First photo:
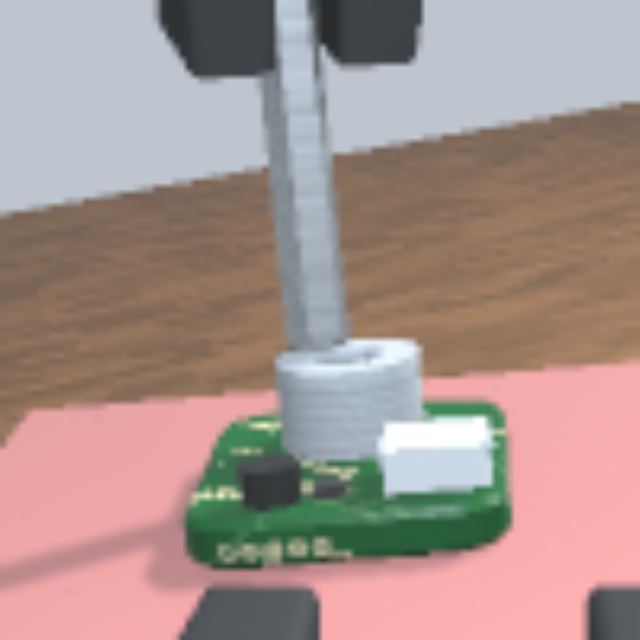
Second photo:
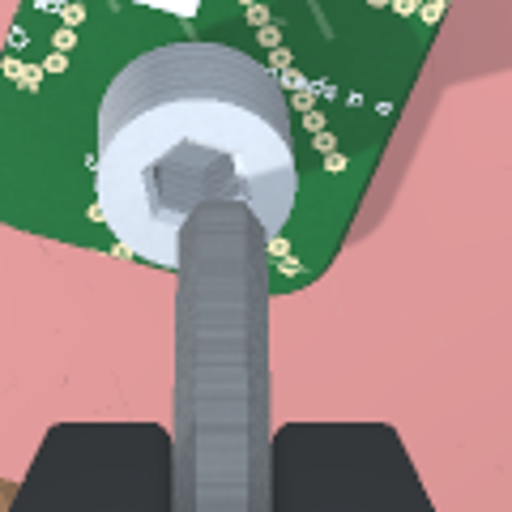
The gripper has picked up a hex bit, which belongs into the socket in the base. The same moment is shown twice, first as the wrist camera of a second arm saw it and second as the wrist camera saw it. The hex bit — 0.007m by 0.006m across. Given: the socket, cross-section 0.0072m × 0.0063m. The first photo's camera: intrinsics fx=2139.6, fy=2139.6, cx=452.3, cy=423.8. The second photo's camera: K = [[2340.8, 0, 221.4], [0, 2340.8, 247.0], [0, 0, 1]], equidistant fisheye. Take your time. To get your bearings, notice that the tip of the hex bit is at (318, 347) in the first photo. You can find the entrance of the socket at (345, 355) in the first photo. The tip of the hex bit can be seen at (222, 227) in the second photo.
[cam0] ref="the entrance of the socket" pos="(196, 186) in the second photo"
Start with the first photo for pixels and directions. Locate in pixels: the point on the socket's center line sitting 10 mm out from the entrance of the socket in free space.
(336, 263)
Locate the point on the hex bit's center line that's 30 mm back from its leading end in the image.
(290, 66)
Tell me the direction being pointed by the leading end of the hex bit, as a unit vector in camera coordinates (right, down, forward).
[0.09, 0.99, 0.13]
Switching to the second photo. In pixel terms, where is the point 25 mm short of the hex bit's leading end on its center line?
(221, 457)
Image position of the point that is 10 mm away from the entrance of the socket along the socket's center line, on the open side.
(200, 256)
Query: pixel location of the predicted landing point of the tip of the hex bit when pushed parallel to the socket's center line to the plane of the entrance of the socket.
(221, 224)
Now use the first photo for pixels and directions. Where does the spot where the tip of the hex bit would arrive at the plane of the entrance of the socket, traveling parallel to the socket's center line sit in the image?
(319, 351)
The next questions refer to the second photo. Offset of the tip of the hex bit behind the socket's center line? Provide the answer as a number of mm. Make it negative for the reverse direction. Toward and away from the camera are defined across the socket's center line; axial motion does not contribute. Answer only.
+3.6
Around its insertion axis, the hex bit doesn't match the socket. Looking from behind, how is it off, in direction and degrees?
Counter-clockwise by 20°
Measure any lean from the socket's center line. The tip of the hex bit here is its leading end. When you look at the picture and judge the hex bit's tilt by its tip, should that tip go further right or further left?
The tip should go further left.
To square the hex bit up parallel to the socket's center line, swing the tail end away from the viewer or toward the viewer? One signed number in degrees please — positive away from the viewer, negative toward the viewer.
-8
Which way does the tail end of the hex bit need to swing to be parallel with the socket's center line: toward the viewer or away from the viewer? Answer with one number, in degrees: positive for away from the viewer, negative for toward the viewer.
-8
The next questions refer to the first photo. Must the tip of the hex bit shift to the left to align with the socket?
No
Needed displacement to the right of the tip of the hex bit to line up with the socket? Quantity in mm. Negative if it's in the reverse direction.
+2.8
